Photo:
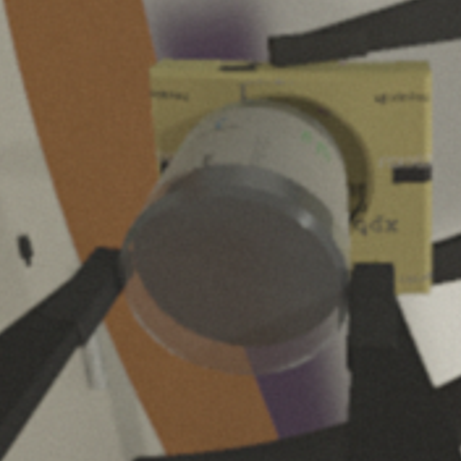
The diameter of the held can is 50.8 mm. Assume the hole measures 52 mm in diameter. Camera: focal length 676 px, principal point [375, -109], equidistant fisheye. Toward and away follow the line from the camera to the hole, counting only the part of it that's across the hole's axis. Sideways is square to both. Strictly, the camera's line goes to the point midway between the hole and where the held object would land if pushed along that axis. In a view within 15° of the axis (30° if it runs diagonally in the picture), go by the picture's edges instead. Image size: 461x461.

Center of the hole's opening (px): [283, 178]
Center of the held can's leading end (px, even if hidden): [261, 176]
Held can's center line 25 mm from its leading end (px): [252, 211]
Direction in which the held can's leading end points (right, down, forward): [-0.06, 0.02, 1.00]
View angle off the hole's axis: 24°
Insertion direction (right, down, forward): [0.01, 0.02, 1.00]
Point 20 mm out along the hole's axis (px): [273, 205]
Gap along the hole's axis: 3.0 mm
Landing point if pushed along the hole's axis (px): [263, 172]
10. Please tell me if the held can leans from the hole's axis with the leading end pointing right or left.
Left
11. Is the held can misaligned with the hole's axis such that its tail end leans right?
Yes
